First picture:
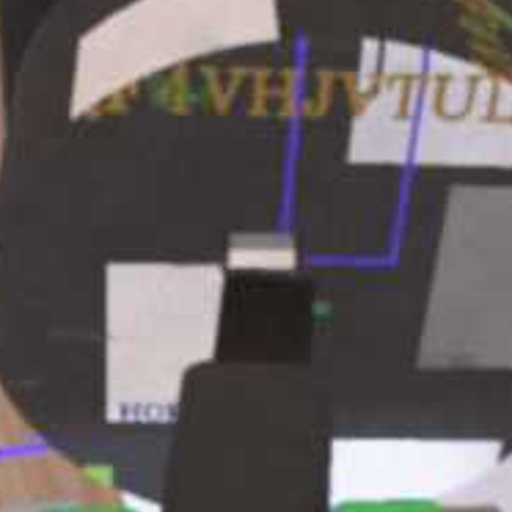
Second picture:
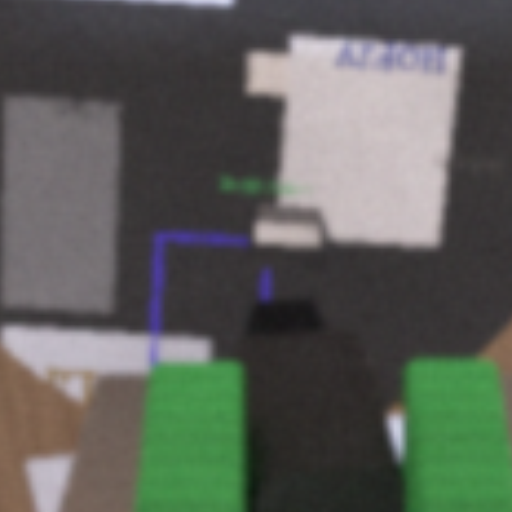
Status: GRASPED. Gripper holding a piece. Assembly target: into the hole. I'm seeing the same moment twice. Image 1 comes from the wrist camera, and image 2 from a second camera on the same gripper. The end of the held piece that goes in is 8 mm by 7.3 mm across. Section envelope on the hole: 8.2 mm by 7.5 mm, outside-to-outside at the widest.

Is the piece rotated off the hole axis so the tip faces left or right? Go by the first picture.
right
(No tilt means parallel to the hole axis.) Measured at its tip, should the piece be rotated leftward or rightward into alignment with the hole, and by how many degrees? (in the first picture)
Leftward, 7°
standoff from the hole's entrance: 10.5 mm
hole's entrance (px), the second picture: (287, 238)
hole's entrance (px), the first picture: (262, 264)
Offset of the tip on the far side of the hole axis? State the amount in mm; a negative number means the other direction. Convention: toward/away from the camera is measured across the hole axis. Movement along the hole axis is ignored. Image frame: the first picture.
-4.3
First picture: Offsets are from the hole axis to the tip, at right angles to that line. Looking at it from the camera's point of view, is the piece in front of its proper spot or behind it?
front
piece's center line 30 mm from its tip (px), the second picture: (323, 500)
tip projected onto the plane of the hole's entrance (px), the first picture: (263, 229)
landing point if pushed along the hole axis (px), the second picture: (286, 275)
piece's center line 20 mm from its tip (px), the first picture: (250, 491)
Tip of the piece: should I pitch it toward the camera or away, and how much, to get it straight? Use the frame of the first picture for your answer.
Away, 4°
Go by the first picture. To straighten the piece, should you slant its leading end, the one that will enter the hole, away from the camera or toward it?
away
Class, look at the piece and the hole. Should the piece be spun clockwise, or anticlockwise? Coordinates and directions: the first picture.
clockwise
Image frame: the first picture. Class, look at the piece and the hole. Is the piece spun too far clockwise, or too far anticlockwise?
anticlockwise
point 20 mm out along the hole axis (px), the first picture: (274, 416)
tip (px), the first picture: (269, 303)
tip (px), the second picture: (284, 332)
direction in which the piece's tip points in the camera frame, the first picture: [0.06, -0.66, 0.75]
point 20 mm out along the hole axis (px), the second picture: (284, 348)
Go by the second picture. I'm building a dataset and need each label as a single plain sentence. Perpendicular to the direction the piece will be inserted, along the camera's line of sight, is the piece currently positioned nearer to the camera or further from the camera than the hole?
It is positioned further from the camera.
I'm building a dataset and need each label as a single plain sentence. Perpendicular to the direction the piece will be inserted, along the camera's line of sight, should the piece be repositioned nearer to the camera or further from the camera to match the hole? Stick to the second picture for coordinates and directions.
It should be repositioned nearer to the camera.
